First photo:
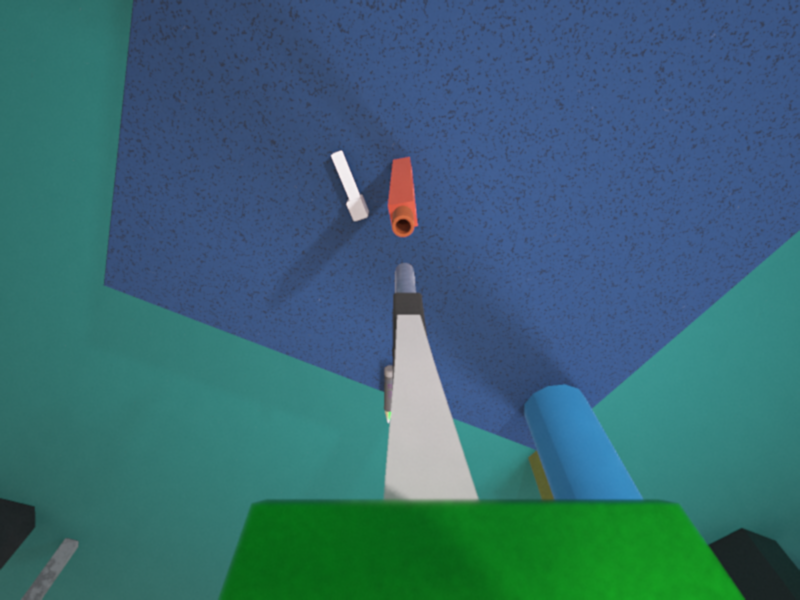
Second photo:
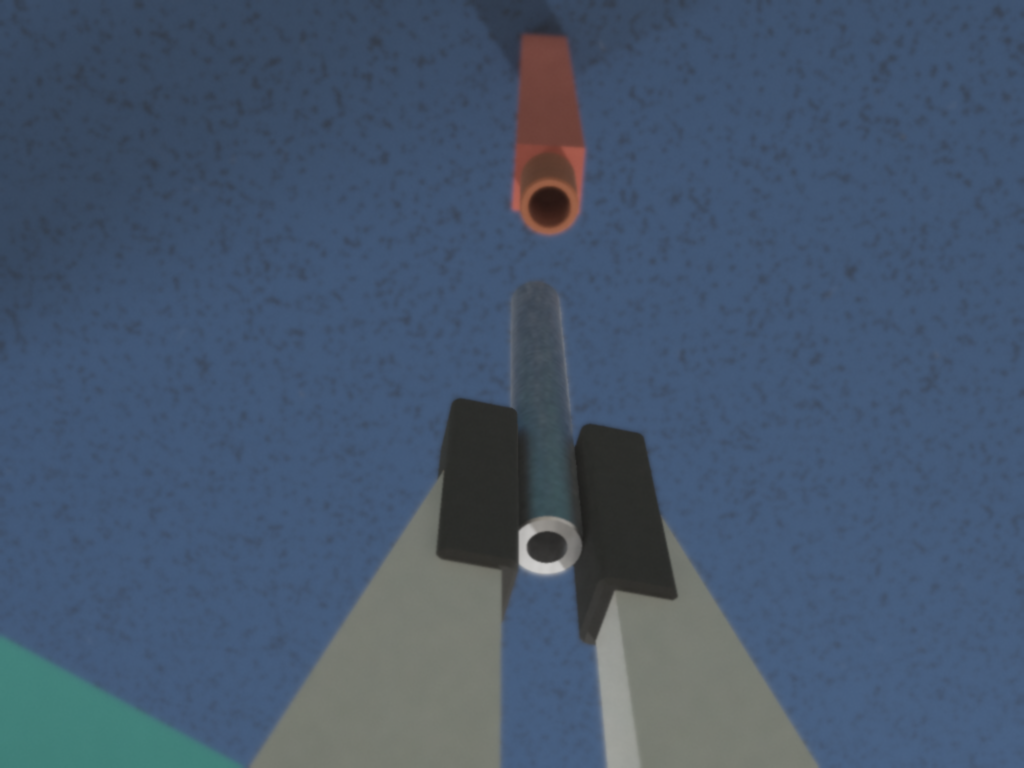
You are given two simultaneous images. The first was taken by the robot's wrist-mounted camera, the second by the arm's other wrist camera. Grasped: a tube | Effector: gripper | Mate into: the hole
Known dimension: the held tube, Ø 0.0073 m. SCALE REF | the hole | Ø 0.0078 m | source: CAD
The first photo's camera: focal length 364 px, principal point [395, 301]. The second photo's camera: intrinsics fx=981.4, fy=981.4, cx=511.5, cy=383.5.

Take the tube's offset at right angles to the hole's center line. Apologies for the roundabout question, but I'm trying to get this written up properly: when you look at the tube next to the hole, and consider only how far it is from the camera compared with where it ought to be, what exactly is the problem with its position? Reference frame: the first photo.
It's too far from the camera
